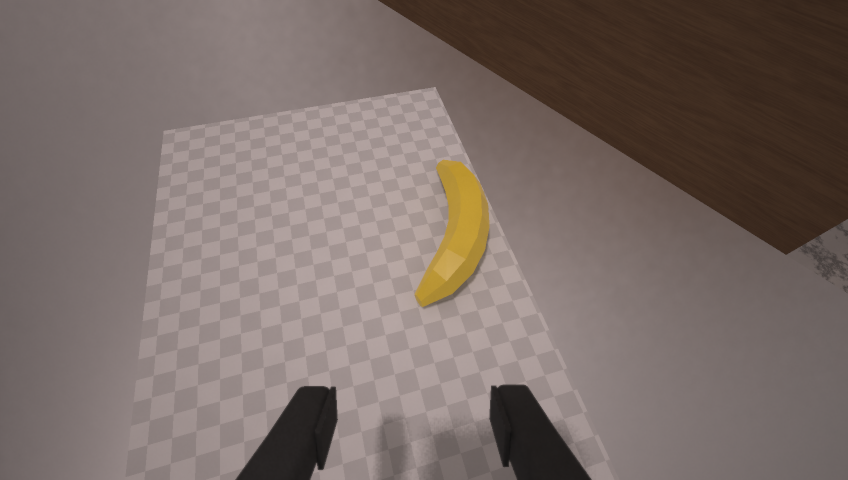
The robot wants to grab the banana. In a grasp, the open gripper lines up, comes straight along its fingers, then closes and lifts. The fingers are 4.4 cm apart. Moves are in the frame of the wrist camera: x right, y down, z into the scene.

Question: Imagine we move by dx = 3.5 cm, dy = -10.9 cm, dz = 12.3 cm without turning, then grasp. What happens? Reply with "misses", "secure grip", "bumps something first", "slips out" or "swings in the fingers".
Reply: misses

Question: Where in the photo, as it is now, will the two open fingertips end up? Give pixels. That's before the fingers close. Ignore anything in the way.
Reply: (440, 138) and (511, 139)
